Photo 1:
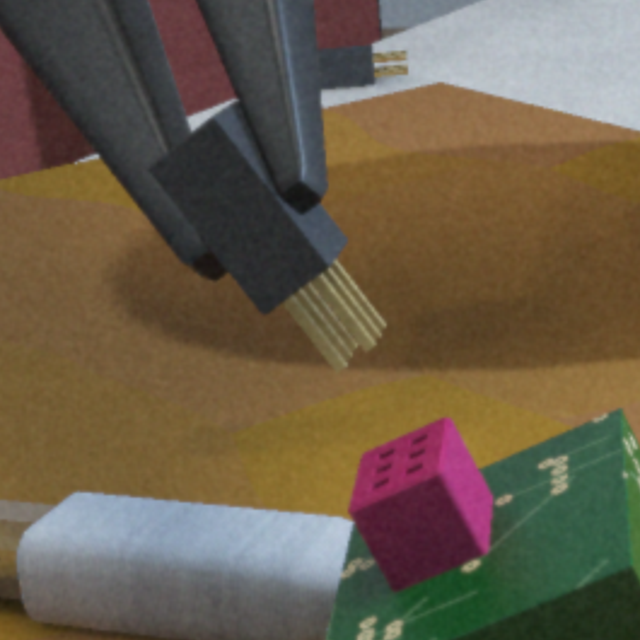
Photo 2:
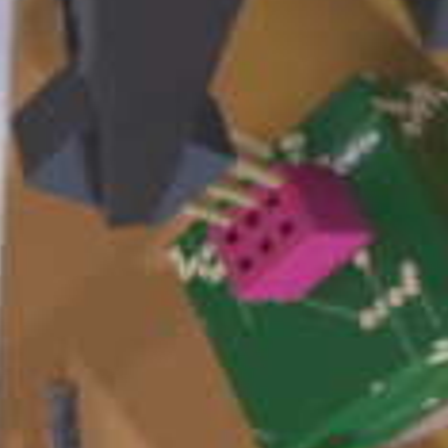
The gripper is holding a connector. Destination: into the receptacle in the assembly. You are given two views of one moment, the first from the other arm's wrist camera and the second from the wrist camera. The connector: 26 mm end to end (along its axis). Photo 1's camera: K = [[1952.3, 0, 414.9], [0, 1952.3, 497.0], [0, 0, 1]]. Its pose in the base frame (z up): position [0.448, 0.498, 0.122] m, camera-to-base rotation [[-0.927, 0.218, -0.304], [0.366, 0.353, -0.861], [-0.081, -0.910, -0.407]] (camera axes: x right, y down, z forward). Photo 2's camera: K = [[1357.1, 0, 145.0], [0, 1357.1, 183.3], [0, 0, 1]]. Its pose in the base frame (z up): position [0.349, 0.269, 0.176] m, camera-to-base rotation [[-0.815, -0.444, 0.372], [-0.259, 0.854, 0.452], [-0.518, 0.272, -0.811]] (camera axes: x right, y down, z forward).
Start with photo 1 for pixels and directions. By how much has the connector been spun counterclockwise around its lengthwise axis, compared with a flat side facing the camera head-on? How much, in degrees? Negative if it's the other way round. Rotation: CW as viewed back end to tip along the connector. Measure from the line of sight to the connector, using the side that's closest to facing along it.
-16
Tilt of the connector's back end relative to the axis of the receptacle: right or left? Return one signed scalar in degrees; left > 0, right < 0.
9
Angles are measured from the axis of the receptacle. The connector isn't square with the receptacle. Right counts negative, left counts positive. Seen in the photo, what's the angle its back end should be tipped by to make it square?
-9°
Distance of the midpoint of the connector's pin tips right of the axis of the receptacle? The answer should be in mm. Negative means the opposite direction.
2.0
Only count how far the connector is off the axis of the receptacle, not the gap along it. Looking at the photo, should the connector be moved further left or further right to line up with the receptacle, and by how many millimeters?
Further left, 2.0 mm
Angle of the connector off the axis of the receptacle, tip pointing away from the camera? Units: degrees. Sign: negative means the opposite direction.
-9
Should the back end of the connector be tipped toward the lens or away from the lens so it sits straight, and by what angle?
Toward the lens, 9°
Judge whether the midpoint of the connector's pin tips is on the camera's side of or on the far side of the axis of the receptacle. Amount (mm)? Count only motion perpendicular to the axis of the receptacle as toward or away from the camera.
7.6 mm to the far side
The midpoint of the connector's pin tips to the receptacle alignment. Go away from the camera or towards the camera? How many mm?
7.6 mm towards
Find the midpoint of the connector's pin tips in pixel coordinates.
[362, 348]
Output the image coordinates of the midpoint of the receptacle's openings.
[398, 460]
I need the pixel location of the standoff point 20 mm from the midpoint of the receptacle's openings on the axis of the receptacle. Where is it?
[299, 277]
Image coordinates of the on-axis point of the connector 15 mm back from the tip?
[265, 224]
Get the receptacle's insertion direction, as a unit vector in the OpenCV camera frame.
[0.45, 0.83, 0.34]
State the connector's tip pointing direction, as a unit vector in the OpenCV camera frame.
[0.61, 0.77, 0.19]
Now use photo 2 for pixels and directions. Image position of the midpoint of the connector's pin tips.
[247, 186]
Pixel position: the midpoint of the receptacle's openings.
[257, 231]
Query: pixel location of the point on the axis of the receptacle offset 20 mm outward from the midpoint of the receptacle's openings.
[124, 228]
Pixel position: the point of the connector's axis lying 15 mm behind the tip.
[141, 146]
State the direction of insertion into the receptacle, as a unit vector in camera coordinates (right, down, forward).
[0.72, 0.04, 0.70]
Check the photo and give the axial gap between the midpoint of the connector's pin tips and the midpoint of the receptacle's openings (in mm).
9.2
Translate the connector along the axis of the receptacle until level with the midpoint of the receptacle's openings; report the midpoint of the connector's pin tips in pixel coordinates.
[304, 189]
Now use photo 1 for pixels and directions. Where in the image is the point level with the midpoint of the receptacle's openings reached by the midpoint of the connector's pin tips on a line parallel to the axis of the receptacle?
[405, 428]
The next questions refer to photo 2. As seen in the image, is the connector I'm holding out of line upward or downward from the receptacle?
upward
